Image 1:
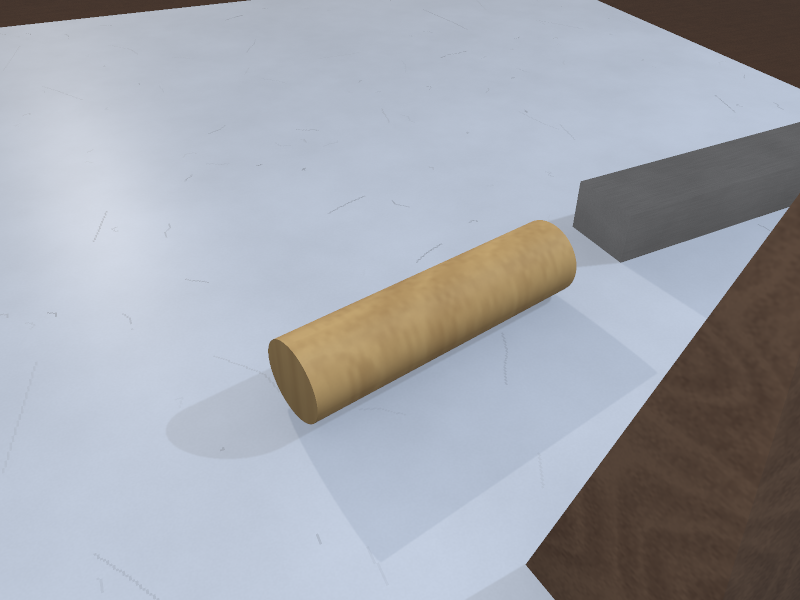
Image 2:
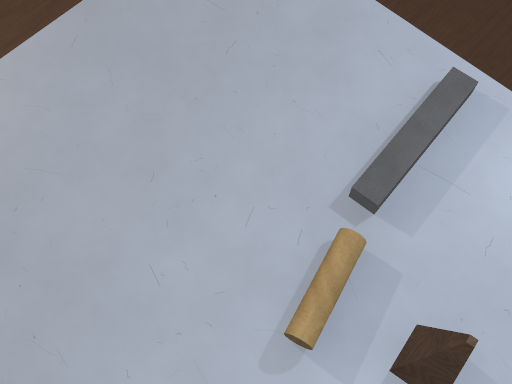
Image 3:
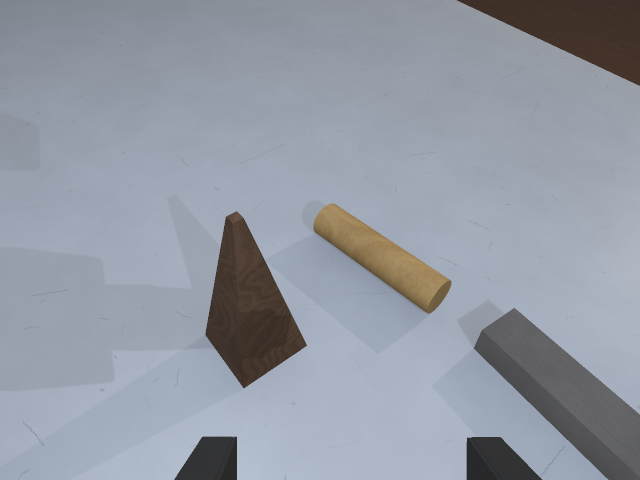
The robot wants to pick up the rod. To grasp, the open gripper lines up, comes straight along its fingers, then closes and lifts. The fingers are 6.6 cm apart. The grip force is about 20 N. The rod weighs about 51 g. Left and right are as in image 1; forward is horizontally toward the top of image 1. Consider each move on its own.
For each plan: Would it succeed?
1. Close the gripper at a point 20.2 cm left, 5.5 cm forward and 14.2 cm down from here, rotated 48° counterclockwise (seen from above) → Yes.
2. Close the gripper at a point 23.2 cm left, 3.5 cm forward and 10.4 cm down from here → No.
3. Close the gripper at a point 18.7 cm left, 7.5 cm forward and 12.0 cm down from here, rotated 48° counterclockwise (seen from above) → No.
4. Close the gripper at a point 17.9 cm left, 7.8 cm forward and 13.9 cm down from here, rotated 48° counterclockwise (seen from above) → Yes.
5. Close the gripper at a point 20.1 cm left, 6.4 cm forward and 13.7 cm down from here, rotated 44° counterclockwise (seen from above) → Yes.
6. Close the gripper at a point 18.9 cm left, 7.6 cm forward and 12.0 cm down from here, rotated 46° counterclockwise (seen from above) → No.
